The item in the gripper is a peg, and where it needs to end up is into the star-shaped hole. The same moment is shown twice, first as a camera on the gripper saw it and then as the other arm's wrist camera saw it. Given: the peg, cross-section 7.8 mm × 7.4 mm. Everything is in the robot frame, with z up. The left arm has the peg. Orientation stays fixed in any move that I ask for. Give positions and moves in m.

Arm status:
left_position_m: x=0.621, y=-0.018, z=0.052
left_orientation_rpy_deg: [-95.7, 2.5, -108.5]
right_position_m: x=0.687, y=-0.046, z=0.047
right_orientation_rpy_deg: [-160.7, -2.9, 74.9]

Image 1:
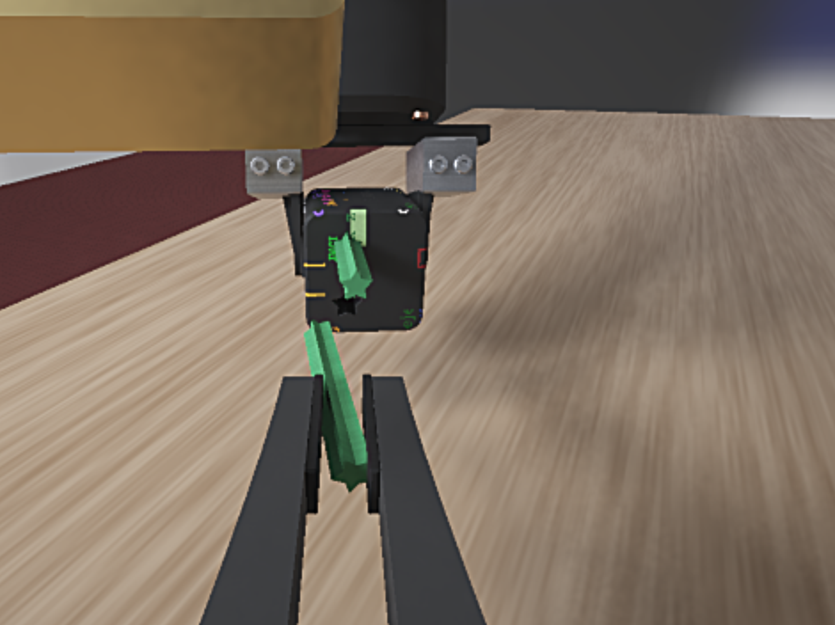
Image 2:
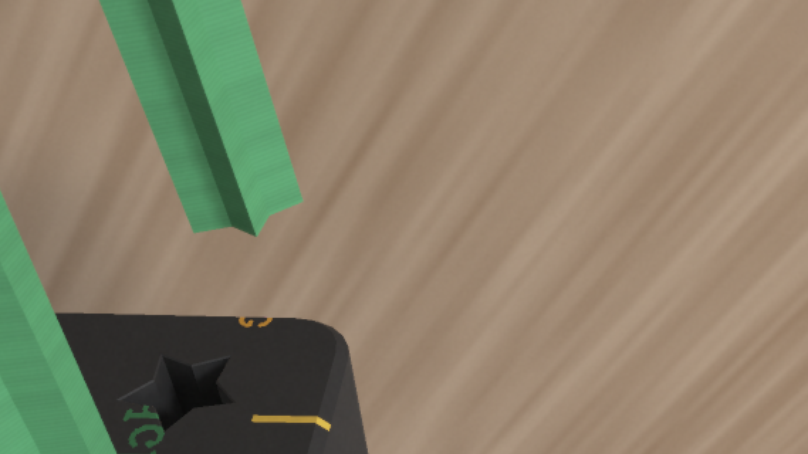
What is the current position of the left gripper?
x=0.621, y=-0.018, z=0.052
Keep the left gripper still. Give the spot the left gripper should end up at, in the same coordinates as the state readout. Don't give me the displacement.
x=0.621, y=-0.018, z=0.052
